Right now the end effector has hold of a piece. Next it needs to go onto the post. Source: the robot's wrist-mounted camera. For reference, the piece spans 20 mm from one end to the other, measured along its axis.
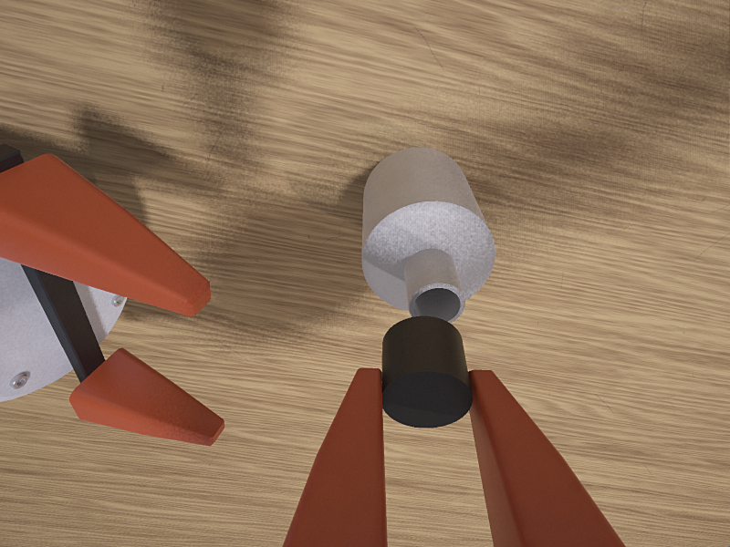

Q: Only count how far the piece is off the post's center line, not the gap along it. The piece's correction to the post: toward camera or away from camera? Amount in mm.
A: Toward camera, 2 mm.
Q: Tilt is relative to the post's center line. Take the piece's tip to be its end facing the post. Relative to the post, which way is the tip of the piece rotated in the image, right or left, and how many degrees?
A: Right, 3 degrees
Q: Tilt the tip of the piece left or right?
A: Left
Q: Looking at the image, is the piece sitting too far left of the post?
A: Yes
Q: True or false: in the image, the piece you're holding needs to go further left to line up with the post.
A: False
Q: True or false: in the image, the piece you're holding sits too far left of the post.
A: True
